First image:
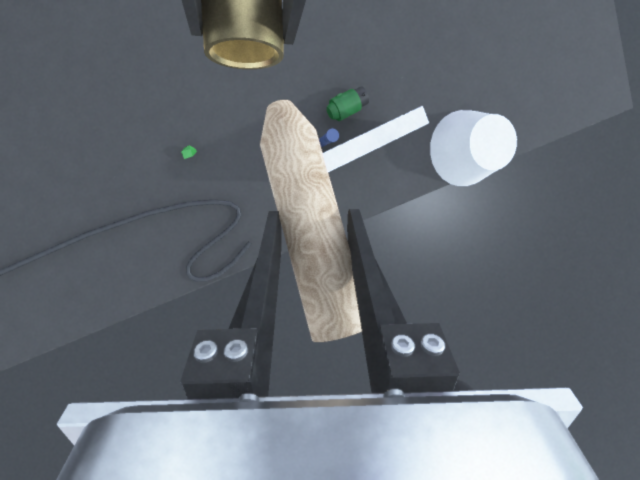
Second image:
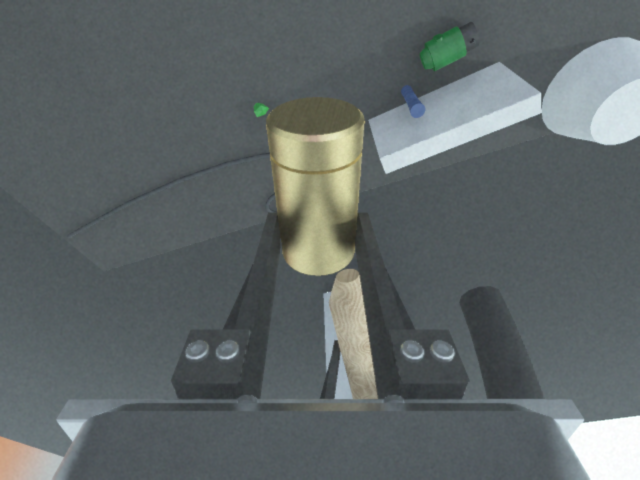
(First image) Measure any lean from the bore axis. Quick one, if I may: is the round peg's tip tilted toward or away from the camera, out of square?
Away
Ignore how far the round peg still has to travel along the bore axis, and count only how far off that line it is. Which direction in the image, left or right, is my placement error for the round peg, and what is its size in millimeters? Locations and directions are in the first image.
Right, 16.5 mm
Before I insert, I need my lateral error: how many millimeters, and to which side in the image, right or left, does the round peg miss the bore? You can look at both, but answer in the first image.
16.5 mm, right
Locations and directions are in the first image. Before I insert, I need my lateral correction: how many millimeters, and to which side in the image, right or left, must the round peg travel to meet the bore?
16.5 mm, left
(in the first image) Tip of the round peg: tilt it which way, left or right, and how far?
12° to the right
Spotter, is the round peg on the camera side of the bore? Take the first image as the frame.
No
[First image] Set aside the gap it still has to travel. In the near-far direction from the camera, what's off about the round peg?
It's too far from the camera.
